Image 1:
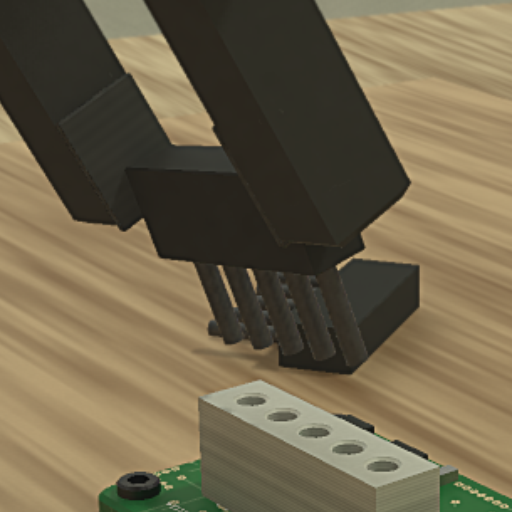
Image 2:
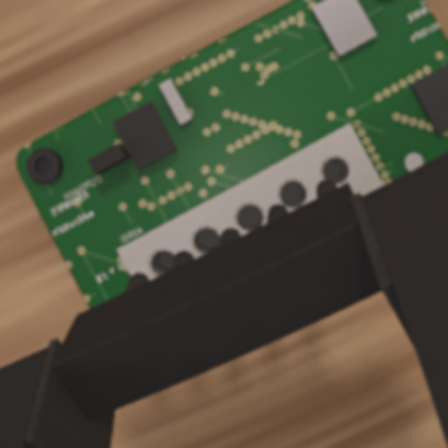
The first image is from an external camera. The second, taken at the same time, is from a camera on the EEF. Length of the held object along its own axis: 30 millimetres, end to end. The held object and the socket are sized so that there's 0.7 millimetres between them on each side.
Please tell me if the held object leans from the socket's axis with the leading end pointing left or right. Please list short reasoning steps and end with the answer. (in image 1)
Leading end at [293, 350]
30 mm back along its center line: [222, 159]
If it were straight, that would be at [289, 149]
The difference has a component of 66.7 px left
At about 7.22 px/mm, that's 66.7 / 7.22 = 9.2 mm
Its back end leans asin(9.2 / 30) = 18° that way, so its leading end points right
Answer: right
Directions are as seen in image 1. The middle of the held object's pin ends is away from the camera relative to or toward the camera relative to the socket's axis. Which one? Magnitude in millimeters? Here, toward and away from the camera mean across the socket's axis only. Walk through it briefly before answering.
Leading end at [293, 350], socket at [314, 430]
Gap along the axis ≈ 11.5 mm
Pushed straight in, it lands at [295, 423]
Its miss has a component of 7.1 px away from the camera
Scale that way ≈ 2.6 px/mm
Offset = 7.1 / 2.6 = 2.7 mm
Answer: 2.7 mm away
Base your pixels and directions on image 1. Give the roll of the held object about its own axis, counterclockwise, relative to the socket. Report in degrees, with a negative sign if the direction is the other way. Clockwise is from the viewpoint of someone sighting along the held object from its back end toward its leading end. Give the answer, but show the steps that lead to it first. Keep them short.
Across its leading end, its midline runs from [285, 355] to [301, 345]
Matched to the socket, that would run from [285, 355] to [301, 345]
So it's rolled about 0°
Answer: 0
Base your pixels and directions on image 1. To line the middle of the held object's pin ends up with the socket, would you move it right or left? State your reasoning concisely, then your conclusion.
Leading end at [293, 350], socket at [314, 430]
Gap along the axis ≈ 11.5 mm
Pushed straight in, it lands at [295, 423]
Its miss has a component of 18.9 px left
Scale that way ≈ 6.86 px/mm
Offset = 18.9 / 6.86 = 2.8 mm
Answer: right
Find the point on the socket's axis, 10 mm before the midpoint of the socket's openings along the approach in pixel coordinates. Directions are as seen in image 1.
[313, 366]
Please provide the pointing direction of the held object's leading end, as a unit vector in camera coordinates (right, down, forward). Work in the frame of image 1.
[0.29, 0.88, 0.37]
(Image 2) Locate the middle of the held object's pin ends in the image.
[230, 237]
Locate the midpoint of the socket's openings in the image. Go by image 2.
[250, 218]
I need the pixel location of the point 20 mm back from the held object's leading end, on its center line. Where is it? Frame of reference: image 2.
[220, 294]
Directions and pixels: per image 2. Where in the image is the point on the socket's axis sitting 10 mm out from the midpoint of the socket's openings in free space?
[251, 220]
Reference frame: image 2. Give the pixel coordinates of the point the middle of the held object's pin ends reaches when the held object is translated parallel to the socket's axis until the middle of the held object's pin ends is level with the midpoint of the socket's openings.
[231, 232]
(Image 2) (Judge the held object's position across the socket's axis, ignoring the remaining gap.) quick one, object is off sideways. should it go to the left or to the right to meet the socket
to the right
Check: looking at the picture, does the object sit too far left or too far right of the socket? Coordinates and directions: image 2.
Too far left
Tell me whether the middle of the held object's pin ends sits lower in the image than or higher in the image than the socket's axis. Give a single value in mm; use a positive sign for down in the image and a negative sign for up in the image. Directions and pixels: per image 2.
2.4
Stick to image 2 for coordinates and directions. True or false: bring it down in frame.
False
